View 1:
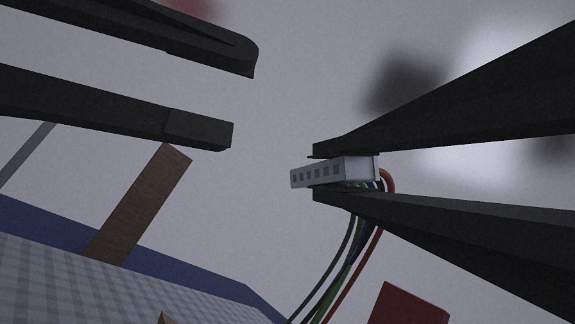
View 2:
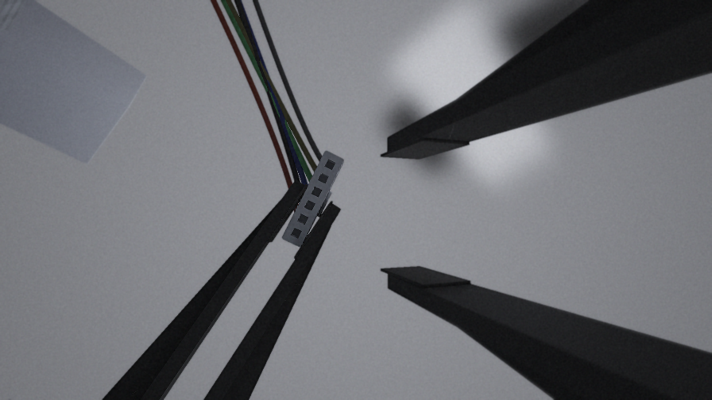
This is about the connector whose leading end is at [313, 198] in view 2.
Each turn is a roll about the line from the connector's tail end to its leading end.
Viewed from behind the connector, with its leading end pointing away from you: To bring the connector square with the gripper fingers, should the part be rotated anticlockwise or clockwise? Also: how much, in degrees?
Anticlockwise, 7 degrees
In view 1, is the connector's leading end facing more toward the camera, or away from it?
Toward
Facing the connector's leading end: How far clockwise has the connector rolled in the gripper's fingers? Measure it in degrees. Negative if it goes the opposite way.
-7
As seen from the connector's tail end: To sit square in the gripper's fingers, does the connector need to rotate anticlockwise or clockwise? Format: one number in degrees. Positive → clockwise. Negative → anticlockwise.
-7
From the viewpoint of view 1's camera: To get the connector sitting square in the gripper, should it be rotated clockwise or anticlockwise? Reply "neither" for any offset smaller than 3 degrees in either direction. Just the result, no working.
Clockwise
